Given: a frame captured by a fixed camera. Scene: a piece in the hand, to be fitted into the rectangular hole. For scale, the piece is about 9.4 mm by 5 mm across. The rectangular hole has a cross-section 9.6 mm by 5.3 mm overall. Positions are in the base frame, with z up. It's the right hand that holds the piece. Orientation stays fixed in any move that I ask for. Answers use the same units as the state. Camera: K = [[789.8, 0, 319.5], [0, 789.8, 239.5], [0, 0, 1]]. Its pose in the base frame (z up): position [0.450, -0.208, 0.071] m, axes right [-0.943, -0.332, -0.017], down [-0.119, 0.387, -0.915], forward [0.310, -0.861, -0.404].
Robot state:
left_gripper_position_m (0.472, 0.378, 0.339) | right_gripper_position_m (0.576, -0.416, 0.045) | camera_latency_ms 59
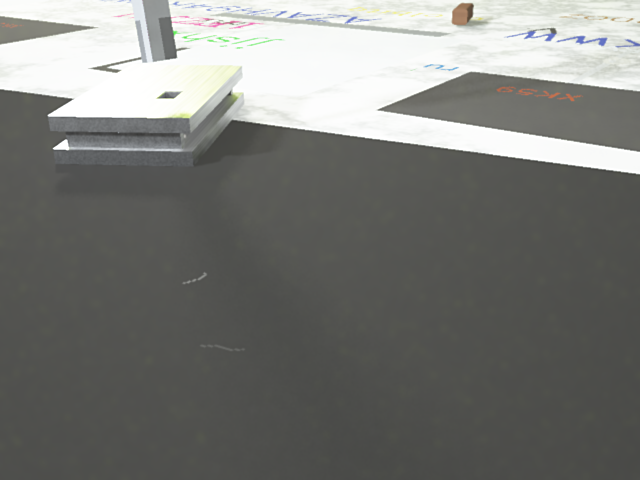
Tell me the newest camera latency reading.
59 ms
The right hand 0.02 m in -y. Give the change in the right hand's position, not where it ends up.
(0.000, -0.020, 0.000)
